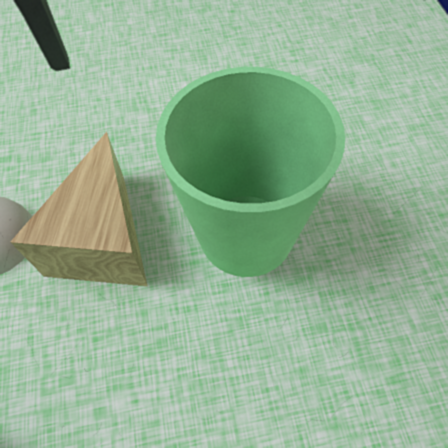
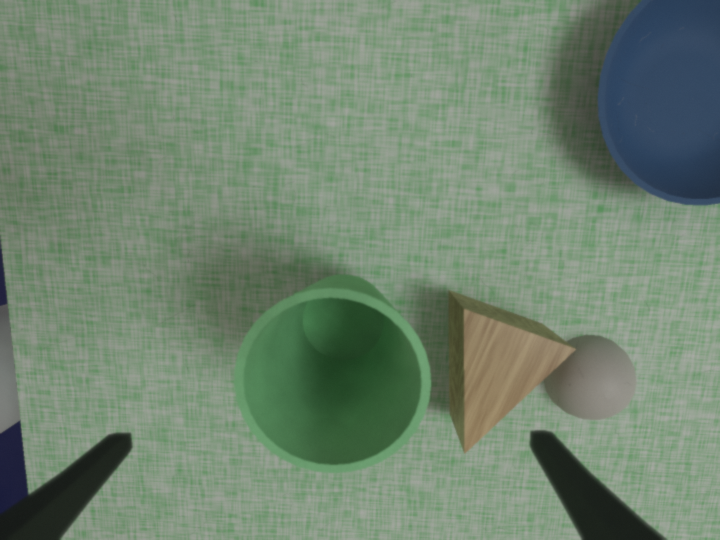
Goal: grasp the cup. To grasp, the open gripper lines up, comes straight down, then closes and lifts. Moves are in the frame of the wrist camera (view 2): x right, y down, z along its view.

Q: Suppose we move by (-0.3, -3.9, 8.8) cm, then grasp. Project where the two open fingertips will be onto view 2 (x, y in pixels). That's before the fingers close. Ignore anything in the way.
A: (225, 277) and (448, 275)

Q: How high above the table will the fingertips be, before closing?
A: 4.6 cm

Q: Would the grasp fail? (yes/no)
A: yes

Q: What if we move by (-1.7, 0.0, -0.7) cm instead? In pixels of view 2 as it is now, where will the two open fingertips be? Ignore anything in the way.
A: (46, 451) and (470, 449)

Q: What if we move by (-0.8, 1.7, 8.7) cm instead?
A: (215, 402) and (437, 401)
